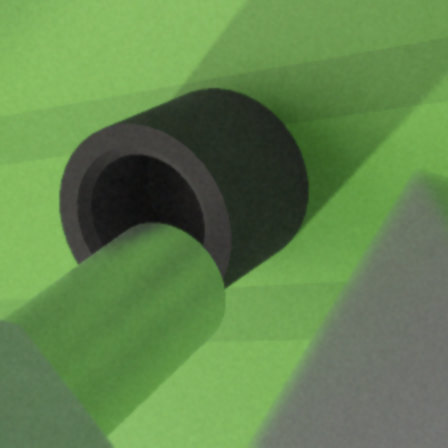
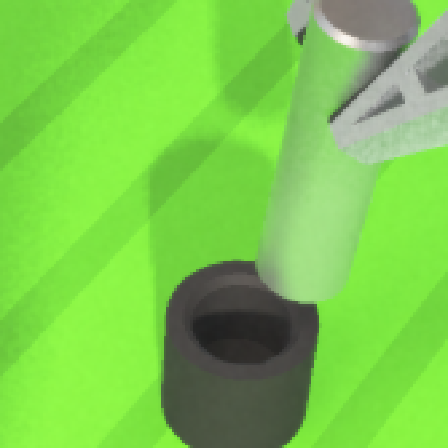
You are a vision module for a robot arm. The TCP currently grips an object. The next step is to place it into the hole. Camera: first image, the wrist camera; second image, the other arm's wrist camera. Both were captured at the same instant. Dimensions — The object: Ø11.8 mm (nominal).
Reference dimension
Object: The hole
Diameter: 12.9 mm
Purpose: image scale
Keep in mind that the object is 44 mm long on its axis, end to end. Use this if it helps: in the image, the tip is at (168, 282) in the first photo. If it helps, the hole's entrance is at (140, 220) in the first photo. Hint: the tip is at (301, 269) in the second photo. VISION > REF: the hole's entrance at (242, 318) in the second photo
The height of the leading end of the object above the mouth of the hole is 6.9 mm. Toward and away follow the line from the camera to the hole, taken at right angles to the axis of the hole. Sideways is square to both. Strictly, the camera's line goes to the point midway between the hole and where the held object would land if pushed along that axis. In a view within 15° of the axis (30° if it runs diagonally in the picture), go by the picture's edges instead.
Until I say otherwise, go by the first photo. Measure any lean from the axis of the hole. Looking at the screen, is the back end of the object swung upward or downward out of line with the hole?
downward
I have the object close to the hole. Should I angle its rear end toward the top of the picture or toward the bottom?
Top
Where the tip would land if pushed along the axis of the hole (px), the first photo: (204, 259)
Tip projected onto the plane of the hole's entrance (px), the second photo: (296, 304)
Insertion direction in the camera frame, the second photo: [-0.07, 0.63, 0.77]
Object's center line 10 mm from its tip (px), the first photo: (115, 326)
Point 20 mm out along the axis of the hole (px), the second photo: (254, 213)
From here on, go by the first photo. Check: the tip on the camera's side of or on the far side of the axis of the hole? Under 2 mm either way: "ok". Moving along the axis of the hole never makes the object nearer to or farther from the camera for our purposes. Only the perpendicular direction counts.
Camera's side
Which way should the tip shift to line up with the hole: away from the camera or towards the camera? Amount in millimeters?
4.1 mm away
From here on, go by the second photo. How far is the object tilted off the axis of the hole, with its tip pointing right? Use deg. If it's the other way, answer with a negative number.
-4
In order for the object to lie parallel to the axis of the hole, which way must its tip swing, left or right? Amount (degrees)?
4° right
